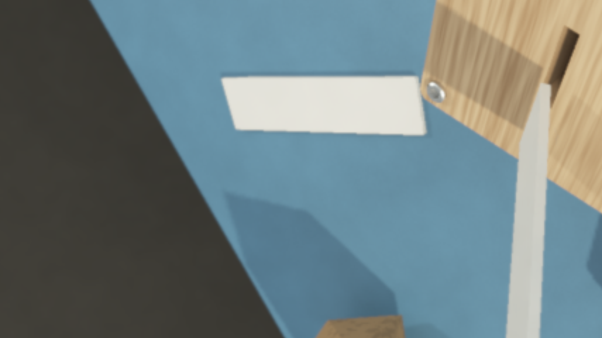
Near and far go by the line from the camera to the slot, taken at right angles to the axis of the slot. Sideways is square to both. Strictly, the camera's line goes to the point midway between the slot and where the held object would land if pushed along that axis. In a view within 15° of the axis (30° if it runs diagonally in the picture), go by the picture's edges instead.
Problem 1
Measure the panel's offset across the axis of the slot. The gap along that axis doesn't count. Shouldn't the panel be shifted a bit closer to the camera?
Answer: Yes
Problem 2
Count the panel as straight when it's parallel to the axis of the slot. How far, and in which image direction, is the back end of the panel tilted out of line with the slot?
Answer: 27° to the right
